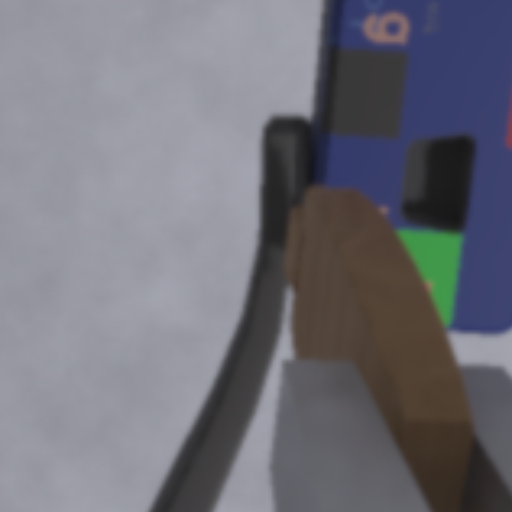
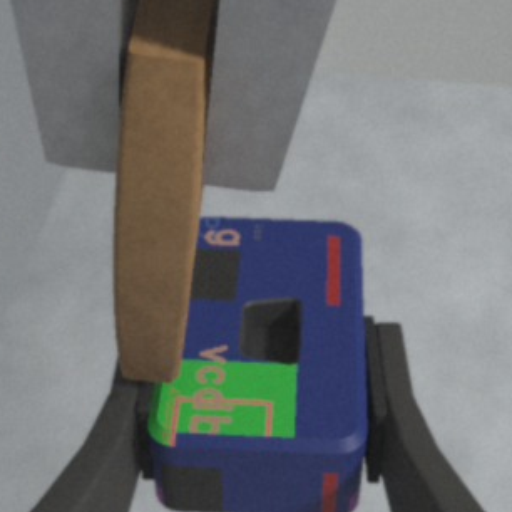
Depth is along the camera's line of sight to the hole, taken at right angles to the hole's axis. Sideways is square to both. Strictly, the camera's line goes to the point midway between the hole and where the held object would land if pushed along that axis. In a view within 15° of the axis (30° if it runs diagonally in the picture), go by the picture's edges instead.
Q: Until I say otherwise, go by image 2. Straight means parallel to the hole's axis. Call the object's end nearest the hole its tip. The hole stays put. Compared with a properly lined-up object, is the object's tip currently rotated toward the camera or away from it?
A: The tip is rotated 11° away from the camera.
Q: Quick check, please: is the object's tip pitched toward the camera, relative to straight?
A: No
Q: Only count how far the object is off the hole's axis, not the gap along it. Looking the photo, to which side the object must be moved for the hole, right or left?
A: Right
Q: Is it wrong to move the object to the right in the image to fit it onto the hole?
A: No
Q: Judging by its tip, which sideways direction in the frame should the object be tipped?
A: Right
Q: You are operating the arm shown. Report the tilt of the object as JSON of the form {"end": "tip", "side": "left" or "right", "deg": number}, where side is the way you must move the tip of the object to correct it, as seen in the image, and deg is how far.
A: {"end": "tip", "side": "right", "deg": 6}
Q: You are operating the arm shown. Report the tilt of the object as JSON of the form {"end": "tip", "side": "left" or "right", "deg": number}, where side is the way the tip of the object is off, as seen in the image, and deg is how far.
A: {"end": "tip", "side": "left", "deg": 6}
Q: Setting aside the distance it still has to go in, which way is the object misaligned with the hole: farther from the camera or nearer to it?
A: Nearer
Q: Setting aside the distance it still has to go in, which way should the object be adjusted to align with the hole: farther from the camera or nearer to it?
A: Farther
